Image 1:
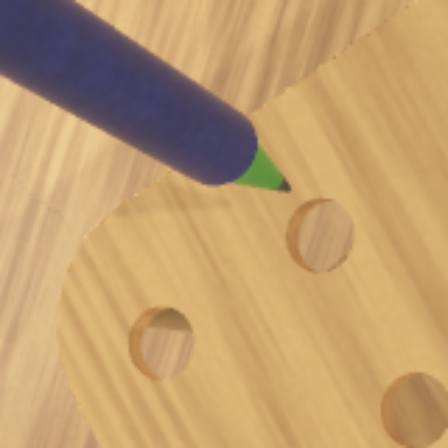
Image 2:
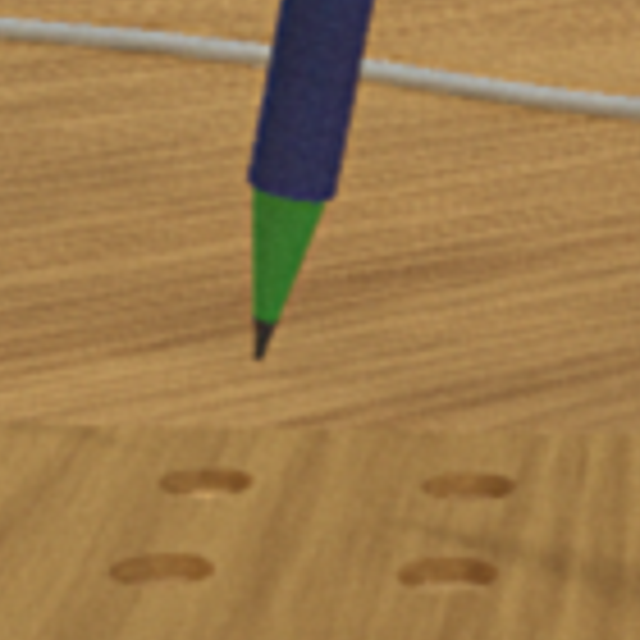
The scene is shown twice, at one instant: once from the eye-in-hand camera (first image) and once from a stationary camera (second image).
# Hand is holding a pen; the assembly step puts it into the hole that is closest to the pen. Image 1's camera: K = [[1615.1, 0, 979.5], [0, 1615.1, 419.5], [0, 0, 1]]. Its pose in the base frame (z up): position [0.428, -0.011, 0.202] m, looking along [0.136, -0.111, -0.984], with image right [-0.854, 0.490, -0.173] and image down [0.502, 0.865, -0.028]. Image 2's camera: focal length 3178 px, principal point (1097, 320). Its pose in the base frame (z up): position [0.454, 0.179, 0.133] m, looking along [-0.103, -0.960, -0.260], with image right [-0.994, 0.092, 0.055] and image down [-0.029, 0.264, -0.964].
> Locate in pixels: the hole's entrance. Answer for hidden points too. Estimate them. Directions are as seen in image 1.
(320, 235)

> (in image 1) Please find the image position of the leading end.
(287, 188)

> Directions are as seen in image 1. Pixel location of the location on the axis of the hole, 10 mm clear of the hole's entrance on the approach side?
(262, 221)

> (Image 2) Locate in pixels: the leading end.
(257, 359)

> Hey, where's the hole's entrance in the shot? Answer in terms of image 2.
(206, 482)

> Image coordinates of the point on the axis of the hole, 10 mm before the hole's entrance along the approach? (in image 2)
(204, 367)

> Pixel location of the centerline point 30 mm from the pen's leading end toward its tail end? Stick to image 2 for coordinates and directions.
(325, 14)

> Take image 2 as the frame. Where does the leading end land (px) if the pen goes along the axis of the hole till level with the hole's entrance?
(259, 479)

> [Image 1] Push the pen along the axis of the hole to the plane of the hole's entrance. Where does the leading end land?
(347, 205)

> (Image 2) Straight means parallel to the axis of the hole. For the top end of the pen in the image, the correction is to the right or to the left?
left

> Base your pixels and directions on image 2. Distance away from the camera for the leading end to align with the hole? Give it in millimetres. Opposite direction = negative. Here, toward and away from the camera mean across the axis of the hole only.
0

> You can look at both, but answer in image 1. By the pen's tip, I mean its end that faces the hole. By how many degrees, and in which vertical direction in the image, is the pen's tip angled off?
7° down

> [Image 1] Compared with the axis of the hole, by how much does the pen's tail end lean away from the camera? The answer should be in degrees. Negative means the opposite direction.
-8

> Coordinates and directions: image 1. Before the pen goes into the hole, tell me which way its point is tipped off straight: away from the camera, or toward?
Away

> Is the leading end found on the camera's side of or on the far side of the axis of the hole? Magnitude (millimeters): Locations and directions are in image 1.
camera's side, 2 mm
